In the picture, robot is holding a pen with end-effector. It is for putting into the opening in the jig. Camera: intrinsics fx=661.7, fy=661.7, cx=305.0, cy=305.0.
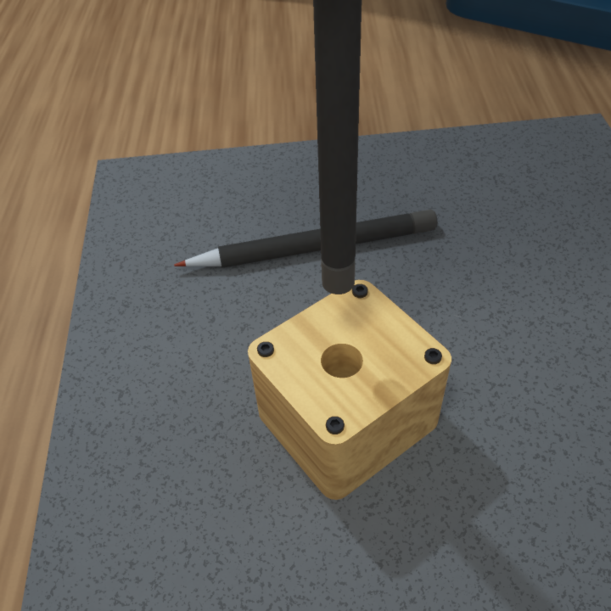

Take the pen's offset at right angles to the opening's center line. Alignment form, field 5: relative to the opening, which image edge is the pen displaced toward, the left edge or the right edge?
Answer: Left edge
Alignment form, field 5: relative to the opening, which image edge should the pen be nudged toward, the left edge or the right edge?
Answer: Right edge
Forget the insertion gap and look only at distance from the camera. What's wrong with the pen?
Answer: Too far from the camera.
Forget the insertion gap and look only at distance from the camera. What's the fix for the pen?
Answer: Move it toward the camera.
